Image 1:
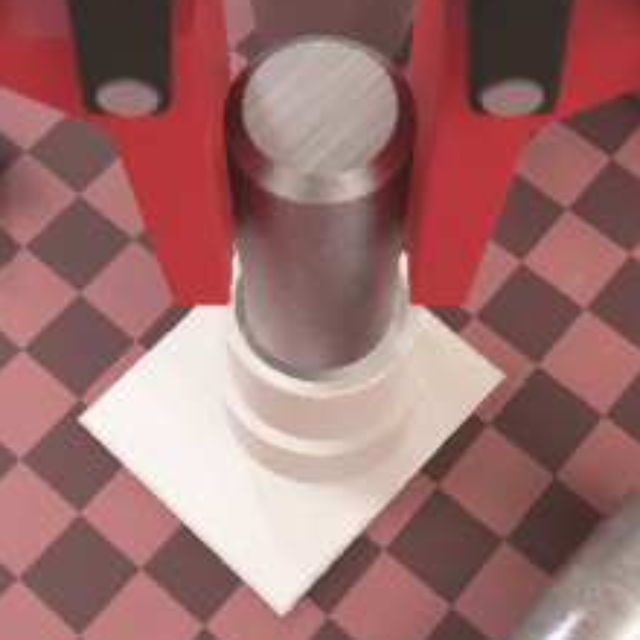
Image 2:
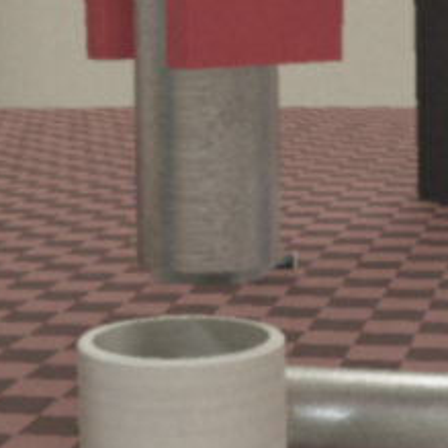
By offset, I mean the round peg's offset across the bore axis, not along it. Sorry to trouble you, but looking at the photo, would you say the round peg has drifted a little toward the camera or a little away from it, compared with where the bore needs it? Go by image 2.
away
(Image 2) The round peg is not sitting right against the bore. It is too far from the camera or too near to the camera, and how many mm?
Too far from the camera, by 2 mm.
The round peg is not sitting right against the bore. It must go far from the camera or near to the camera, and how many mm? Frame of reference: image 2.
Near to the camera, by 2 mm.
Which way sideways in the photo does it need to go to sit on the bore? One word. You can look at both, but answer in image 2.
left
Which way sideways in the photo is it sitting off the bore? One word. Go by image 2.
right
